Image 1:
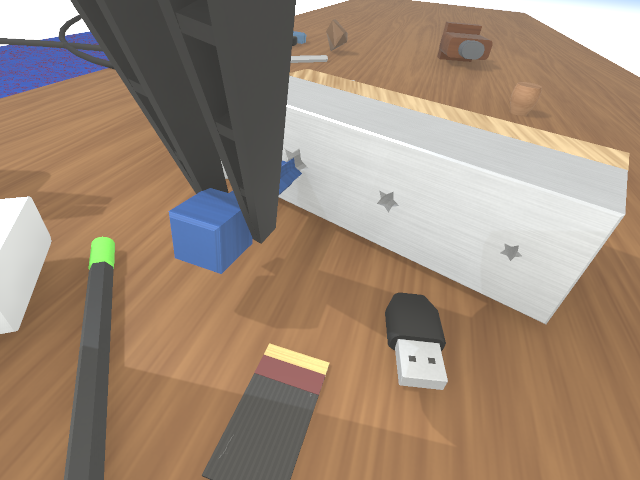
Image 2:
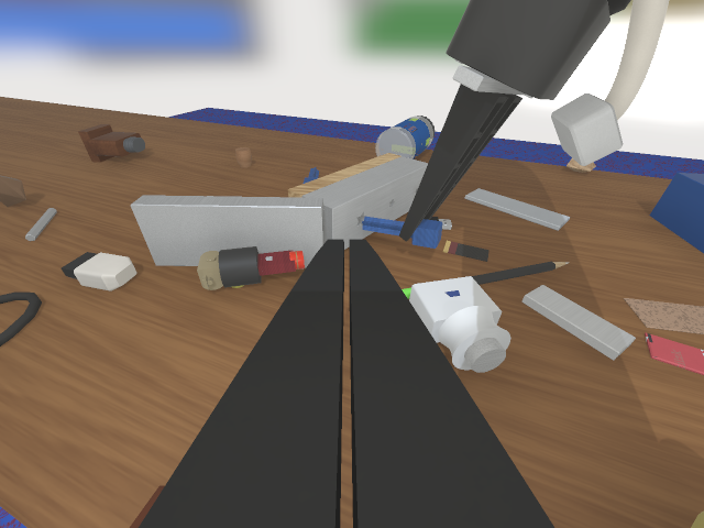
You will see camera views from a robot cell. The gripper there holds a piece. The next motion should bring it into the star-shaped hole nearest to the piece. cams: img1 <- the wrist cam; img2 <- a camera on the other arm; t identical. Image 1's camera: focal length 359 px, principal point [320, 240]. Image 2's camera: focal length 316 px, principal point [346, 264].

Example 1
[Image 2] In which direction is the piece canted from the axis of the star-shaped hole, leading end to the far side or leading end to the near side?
Near side

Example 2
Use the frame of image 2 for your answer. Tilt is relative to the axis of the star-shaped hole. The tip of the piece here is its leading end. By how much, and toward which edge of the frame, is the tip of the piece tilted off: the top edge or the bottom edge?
13° toward the bottom edge

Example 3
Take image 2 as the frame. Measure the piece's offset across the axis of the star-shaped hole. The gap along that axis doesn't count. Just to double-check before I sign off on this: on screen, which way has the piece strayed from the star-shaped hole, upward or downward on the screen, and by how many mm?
Downward, 1.8 mm

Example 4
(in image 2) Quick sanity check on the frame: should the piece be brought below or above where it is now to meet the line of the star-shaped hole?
Above

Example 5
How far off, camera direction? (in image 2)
1.0 mm too far from the camera.

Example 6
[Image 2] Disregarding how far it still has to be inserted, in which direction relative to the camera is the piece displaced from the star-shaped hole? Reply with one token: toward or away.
away

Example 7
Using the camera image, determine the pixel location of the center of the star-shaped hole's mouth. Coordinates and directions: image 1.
[294, 162]

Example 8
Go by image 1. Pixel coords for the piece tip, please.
[288, 169]

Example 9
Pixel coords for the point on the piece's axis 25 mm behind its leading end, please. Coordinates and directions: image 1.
[259, 193]

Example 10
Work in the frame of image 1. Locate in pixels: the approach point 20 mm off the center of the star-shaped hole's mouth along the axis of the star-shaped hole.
[259, 180]

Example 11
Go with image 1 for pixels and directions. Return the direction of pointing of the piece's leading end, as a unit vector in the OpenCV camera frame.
[0.34, -0.48, 0.81]

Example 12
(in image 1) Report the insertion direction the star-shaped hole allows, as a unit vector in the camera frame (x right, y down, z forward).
[0.59, -0.46, 0.66]

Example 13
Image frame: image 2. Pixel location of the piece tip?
[364, 223]

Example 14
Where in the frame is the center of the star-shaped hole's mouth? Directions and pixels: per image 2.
[361, 219]

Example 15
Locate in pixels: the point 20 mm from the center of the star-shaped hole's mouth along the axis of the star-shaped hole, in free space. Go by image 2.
[380, 228]

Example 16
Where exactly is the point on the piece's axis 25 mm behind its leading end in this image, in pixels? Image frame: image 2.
[393, 227]

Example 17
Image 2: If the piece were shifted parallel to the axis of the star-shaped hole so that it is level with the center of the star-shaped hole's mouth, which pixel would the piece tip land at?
[361, 222]

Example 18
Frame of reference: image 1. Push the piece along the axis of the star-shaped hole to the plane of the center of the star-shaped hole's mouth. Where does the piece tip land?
[293, 167]
